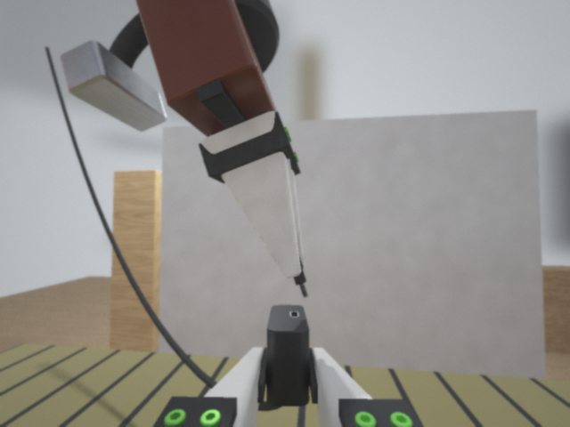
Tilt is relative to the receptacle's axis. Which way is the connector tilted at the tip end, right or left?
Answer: Right
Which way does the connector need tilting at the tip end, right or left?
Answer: Left
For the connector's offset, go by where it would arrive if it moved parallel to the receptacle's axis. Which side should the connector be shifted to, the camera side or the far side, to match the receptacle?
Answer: The camera side, 5 mm.
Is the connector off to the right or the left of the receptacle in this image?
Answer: The right
